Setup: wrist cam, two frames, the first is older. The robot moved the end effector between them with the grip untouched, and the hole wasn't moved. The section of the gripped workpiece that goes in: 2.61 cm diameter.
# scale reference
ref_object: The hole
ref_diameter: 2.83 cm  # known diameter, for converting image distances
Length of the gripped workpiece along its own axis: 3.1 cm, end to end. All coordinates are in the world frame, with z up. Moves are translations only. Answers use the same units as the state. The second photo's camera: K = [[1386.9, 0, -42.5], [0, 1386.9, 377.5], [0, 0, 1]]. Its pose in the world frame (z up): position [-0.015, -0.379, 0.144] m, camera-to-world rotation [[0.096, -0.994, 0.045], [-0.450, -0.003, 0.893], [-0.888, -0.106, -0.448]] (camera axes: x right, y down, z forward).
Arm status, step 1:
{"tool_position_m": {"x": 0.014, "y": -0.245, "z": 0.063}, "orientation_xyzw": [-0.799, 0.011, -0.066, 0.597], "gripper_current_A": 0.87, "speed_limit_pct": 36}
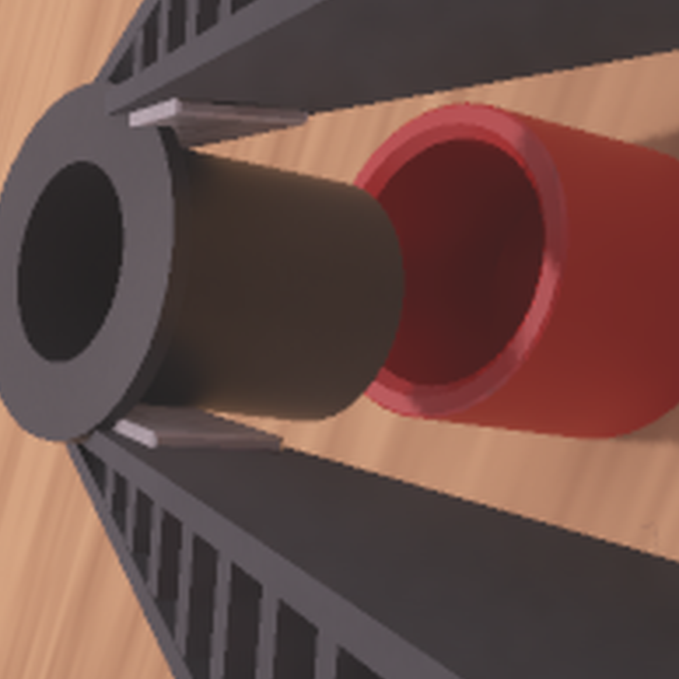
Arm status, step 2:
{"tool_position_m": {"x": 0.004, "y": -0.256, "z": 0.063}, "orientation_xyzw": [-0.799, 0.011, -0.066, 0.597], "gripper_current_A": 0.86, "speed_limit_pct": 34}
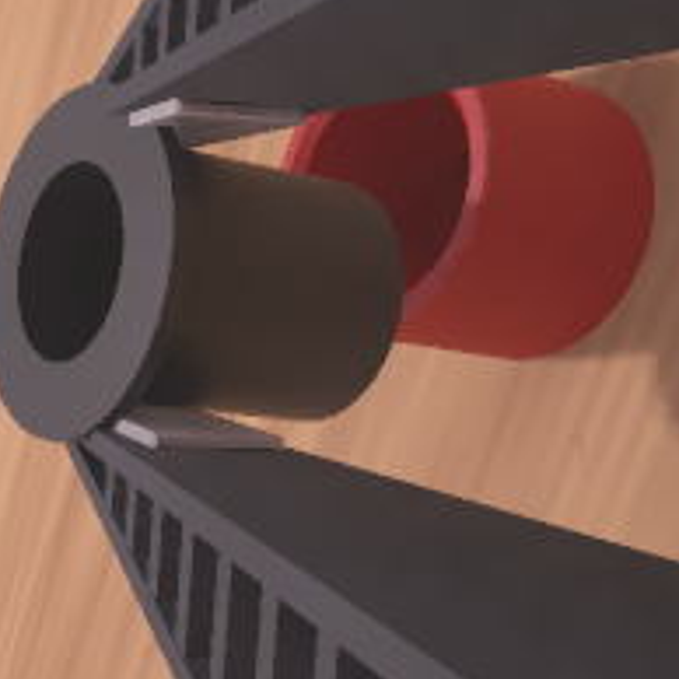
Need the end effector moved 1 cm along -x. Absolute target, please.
{"x": -0.006, "y": -0.256, "z": 0.063}
